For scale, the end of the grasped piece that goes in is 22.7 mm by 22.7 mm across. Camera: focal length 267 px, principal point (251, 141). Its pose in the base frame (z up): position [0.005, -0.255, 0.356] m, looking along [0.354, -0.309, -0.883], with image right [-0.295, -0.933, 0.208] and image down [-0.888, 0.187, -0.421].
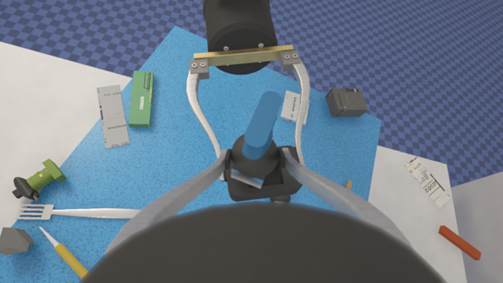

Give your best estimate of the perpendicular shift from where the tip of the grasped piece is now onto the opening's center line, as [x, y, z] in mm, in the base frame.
[-1.4, -9.7, 2.0]
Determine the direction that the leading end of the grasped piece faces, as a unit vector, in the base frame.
[-0.08, -0.09, -0.99]
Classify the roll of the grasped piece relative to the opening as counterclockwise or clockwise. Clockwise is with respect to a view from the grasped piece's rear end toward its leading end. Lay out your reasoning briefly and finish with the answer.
Across its leading end, its midline runs from (237, 164) to (264, 174)
Matched to the opening, that would run from (236, 171) to (265, 168)
So it's rolled about 28° clockwise
Answer: clockwise
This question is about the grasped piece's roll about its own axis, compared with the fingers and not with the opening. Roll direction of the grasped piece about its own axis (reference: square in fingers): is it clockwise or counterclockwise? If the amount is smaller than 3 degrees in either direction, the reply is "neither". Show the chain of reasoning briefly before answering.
Across its leading end, its midline runs from (237, 164) to (264, 174)
Square in the fingers, that would run from (236, 169) to (265, 169)
So it's rolled about 21° clockwise
Answer: clockwise
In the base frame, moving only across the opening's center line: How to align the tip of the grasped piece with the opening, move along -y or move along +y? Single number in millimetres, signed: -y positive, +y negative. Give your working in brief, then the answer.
Move right ≈ 9.5 mm, along [-0.43, -0.89, 0.18]
Move farther from the camera ≈ 3.0 mm, along [0.90, -0.42, 0.09]
y: 9.5 × -0.89 + 3.0 × -0.42 = -9.7 mm
Answer: 9.7
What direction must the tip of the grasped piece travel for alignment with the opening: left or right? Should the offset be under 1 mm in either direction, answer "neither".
right
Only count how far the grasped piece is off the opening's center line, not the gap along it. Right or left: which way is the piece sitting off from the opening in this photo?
left
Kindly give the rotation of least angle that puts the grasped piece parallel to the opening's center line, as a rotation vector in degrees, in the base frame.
[-6, -4, 1]
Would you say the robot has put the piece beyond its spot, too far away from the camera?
No
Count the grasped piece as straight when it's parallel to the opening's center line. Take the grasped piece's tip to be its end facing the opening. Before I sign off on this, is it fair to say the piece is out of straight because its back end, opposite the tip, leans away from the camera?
Yes
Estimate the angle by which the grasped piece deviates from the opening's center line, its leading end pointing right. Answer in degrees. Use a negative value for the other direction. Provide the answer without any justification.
-4
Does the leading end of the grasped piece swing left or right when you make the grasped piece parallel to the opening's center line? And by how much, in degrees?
right, 4 degrees
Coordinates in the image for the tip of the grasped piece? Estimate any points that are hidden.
(250, 169)
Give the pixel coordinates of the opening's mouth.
(264, 169)
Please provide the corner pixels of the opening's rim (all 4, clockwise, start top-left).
(244, 154), (278, 150), (283, 183), (249, 188)
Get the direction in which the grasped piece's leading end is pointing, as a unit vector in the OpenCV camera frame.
[-0.10, 0.47, 0.88]
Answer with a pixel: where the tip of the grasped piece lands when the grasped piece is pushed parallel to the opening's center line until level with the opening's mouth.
(250, 170)
